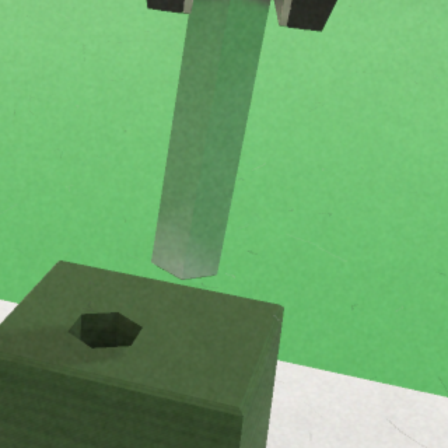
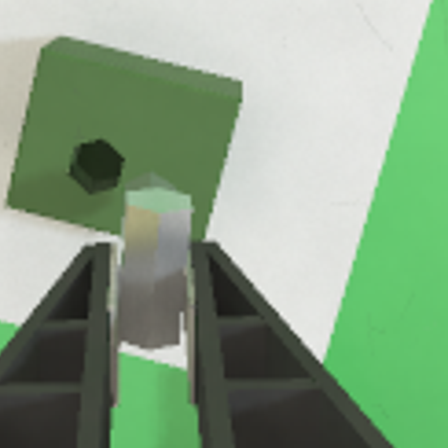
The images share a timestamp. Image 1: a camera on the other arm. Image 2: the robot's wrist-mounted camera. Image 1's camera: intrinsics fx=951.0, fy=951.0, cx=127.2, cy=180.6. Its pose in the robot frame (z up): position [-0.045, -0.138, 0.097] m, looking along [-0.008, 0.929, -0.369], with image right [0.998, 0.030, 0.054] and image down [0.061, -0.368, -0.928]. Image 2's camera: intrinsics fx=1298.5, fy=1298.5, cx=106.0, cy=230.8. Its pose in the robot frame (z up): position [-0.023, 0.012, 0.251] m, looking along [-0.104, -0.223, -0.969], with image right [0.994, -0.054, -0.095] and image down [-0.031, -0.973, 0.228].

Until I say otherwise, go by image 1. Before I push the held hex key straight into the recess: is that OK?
Not yet. Tilt the held hex key's rear end 4 deg left and 8 deg farther from the camera, pivoting on its tip. Twist it 10 deg clockwise, as seen from its rear end. Move the held hex key 9.8 mm left and 3.1 mm farther from the camera. Then slide it straight in.
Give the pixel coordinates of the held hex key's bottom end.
(185, 261)
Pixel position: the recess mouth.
(105, 329)
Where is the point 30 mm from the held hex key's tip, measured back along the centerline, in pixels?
(224, 39)
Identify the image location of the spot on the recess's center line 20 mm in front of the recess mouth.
(112, 192)
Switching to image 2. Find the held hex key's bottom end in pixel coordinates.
(148, 197)
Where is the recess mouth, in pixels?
(96, 166)
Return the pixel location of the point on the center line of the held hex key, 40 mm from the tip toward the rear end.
(150, 297)
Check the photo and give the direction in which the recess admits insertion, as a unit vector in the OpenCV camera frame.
[0.09, -0.23, 0.97]
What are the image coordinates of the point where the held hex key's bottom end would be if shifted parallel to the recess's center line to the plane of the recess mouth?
(153, 183)
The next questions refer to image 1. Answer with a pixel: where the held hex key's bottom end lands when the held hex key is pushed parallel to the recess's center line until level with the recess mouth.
(178, 346)
